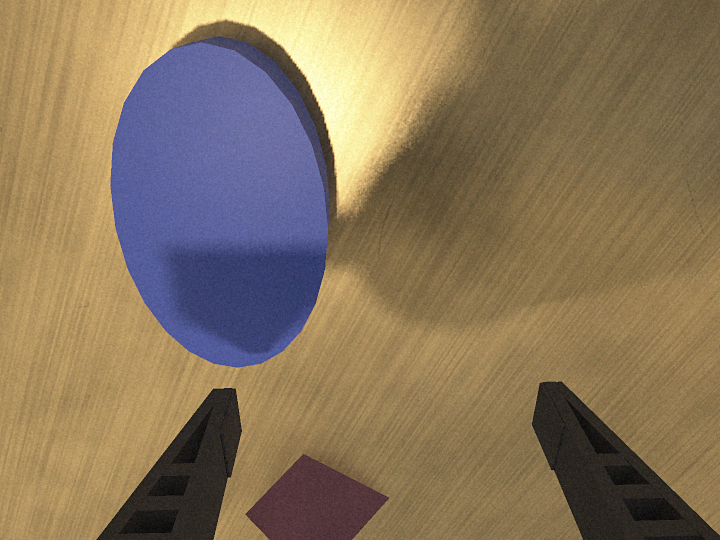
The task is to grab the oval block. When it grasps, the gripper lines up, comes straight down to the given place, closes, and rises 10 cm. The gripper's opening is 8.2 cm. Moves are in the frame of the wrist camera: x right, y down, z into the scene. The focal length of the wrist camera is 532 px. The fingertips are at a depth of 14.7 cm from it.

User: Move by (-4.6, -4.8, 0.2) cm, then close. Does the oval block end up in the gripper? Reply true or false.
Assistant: false

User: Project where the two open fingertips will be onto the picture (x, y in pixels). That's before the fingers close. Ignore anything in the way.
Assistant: (73, 237) and (368, 233)

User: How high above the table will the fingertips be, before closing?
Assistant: 2.7 cm

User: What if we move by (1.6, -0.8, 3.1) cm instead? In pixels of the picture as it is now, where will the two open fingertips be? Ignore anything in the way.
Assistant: (309, 362) and (553, 357)
